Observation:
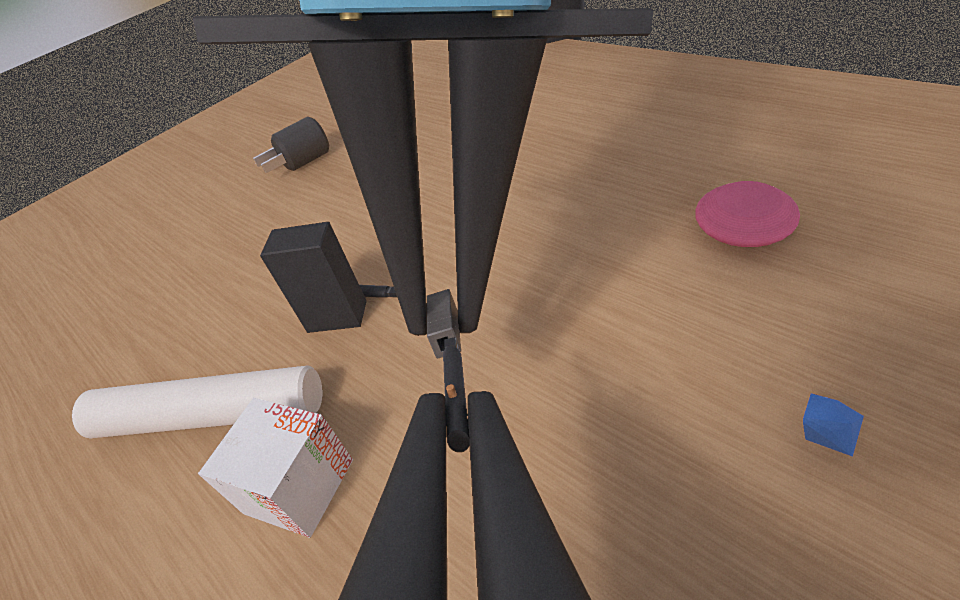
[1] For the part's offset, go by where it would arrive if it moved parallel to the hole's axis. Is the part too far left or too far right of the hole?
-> right
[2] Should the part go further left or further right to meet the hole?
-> left
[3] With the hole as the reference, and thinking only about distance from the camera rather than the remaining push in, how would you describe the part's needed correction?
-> Further from the camera
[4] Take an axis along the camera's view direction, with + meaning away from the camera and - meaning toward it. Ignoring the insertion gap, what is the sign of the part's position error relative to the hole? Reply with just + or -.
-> -
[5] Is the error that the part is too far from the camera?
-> No
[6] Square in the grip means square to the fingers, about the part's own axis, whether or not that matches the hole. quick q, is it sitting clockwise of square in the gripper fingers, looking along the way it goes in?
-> no
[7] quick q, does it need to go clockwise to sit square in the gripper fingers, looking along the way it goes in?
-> yes
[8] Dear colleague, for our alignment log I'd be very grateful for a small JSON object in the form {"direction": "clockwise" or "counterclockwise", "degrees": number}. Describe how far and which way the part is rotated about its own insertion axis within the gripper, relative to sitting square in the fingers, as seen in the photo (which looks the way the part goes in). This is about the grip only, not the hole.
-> {"direction": "counterclockwise", "degrees": 12}
